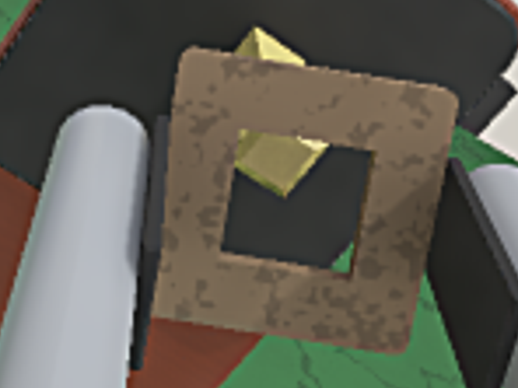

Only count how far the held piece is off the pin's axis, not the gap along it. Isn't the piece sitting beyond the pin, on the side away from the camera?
Yes
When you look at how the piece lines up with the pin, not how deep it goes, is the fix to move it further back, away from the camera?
No
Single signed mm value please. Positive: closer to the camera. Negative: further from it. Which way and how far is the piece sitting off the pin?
-4
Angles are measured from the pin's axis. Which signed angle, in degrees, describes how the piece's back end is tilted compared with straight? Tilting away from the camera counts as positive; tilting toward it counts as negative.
-14°
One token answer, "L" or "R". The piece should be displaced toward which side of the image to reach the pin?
L
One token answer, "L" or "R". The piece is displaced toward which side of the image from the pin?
R
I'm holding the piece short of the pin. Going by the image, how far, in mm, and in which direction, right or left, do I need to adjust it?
1 mm, left
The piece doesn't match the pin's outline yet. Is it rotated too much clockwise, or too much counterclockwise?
It's rotated too much counterclockwise.
